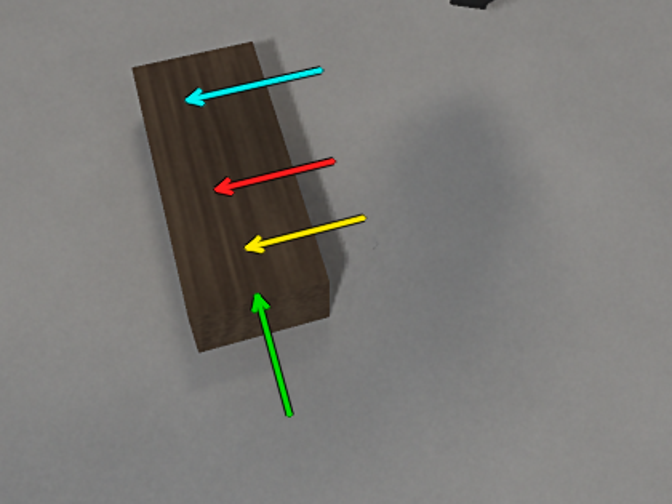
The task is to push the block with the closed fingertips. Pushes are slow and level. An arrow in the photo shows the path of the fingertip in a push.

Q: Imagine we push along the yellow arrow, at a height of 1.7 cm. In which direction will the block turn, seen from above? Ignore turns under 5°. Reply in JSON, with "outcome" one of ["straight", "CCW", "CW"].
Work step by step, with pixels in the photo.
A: The push goes from (363, 217) to (247, 247).
In the photo, it goes mostly left.
The center of mass is at (227, 187).
The push's line passes below the center of mass.
Pushing left, below the center of mass, turns it clockwise.
Answer: {"outcome": "CW"}
